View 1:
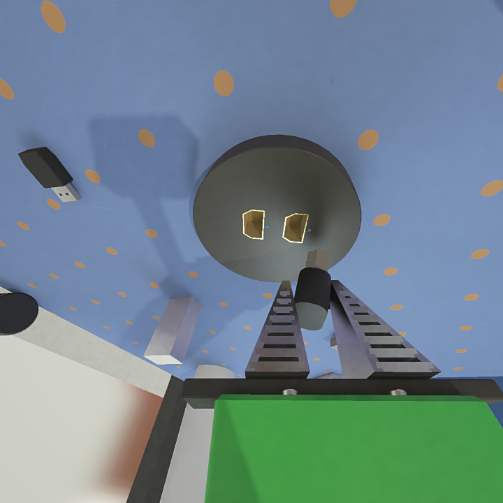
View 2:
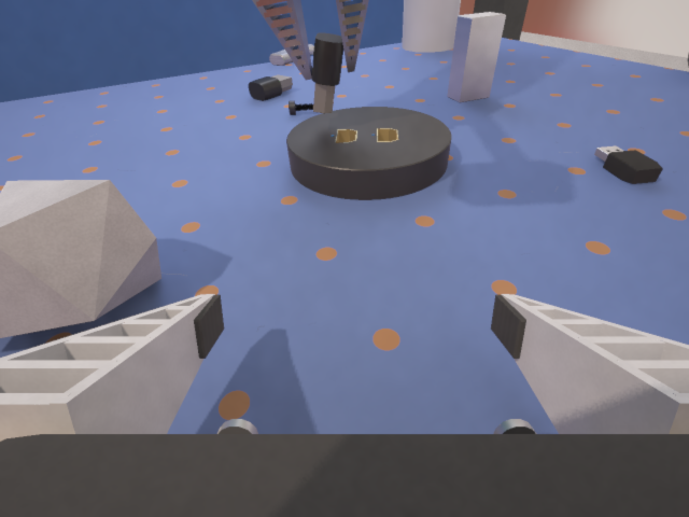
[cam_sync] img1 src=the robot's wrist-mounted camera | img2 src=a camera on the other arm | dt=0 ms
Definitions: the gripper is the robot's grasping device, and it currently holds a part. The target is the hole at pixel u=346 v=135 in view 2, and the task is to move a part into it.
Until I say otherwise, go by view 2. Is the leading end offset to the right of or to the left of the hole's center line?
Left

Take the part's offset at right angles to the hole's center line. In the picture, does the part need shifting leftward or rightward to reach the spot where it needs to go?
It needs shifting rightward.

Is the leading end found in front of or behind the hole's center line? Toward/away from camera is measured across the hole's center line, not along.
Behind
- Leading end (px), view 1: (316, 261)
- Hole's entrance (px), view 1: (294, 228)
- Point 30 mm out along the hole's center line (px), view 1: (295, 266)
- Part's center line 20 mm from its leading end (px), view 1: (312, 288)
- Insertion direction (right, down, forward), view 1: [0.13, -0.69, 0.71]
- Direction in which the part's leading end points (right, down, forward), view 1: [0.31, -0.66, 0.68]
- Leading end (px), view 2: (323, 107)
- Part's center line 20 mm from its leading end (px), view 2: (326, 72)
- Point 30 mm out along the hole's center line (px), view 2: (344, 82)
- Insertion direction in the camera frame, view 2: [0.05, 0.76, 0.64]
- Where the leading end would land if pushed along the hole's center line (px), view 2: (325, 128)
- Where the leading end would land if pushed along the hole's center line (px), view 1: (314, 247)
